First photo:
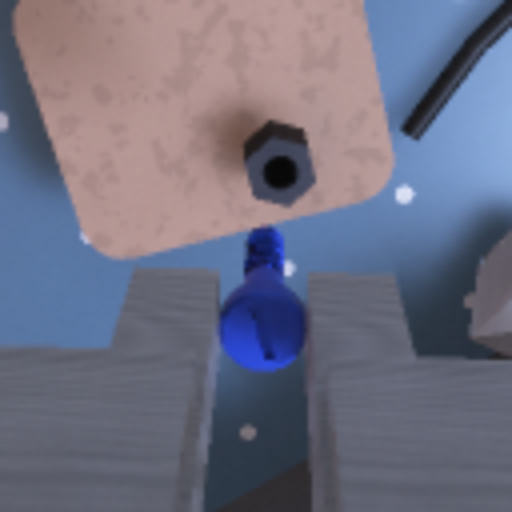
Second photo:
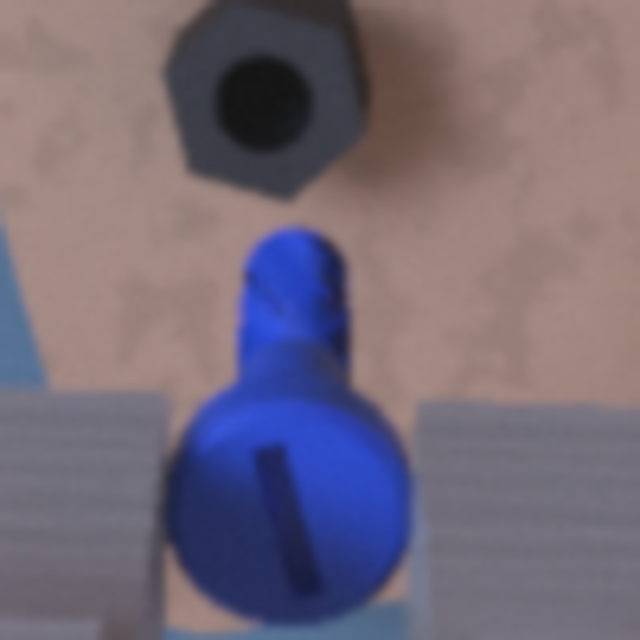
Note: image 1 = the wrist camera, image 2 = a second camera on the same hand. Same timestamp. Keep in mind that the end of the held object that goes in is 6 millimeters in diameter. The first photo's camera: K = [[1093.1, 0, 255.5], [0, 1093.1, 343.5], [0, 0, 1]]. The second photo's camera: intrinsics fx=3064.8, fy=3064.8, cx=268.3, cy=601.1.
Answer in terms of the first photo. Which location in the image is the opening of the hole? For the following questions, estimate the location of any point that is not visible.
(280, 172)

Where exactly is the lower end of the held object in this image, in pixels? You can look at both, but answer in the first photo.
(265, 243)

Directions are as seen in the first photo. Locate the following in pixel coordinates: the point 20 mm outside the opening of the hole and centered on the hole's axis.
(286, 211)

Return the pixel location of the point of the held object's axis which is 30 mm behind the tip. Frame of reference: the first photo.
(262, 324)

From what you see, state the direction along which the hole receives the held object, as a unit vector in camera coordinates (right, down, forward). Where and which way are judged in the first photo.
[-0.03, -0.46, 0.89]

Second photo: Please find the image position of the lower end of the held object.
(296, 276)

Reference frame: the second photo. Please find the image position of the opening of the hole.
(263, 104)

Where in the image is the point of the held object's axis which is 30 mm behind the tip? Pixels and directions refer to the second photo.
(289, 497)

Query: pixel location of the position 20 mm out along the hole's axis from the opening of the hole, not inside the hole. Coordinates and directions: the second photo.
(240, 192)

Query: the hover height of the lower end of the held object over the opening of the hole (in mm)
35 mm

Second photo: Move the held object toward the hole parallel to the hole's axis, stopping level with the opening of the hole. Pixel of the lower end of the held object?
(327, 109)

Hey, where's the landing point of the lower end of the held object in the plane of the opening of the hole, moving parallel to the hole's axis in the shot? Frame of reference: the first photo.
(257, 171)

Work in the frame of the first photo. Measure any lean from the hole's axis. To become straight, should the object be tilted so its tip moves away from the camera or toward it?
It should be tilted so its tip moves toward the camera.

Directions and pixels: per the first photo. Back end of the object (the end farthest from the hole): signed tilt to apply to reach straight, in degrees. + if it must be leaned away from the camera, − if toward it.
1.9°

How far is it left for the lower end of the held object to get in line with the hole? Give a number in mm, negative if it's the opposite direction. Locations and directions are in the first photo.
-4

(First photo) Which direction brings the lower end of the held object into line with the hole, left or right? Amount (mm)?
Right, 4 mm
